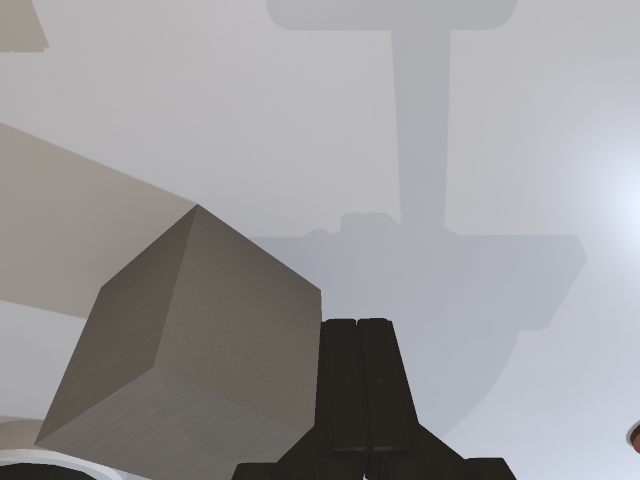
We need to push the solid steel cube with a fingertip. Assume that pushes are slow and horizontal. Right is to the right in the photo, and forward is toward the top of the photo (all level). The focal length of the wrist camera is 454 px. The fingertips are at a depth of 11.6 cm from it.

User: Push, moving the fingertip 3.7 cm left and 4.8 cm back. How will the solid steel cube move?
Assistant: It slides, and turns clockwise by about 15° (seen from above).

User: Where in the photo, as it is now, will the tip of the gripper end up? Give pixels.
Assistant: [232, 424]

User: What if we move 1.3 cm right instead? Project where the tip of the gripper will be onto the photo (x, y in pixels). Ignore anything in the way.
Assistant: [403, 336]

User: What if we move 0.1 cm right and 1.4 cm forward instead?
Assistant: [360, 302]

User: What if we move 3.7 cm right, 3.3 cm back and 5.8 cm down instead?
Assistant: [432, 262]

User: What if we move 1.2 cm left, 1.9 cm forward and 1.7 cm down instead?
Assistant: [306, 238]

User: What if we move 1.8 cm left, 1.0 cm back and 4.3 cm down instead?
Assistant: [289, 248]

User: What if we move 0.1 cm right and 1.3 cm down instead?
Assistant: [353, 296]

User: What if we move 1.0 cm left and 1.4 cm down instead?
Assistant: [315, 296]

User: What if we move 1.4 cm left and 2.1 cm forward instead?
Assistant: [295, 284]
